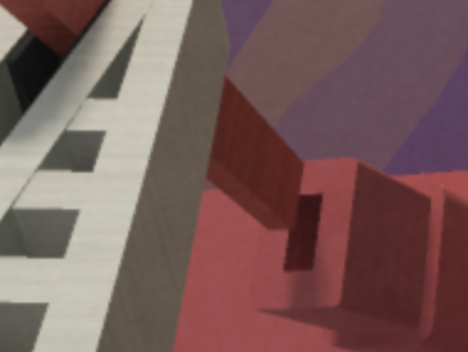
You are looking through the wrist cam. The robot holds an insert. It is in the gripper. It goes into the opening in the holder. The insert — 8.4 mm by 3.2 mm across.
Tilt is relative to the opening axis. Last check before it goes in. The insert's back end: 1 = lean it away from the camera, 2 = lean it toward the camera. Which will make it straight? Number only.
1
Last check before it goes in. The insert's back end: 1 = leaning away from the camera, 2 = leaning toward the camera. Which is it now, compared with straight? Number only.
2
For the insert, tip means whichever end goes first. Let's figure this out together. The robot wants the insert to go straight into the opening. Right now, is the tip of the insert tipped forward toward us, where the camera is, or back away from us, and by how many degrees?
Back away from us, 17 degrees.
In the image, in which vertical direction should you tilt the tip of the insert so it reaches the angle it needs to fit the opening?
Up
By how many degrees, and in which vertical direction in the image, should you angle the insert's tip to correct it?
7° up
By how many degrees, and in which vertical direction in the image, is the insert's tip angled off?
7° down
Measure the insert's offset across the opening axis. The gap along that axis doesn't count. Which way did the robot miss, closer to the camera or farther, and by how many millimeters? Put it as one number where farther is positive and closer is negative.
+1.1 mm
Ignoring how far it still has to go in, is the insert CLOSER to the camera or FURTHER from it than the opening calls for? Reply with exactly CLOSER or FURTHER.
FURTHER
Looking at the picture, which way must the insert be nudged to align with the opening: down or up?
Down
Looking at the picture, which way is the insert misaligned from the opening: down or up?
Up
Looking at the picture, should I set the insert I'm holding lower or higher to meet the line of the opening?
lower
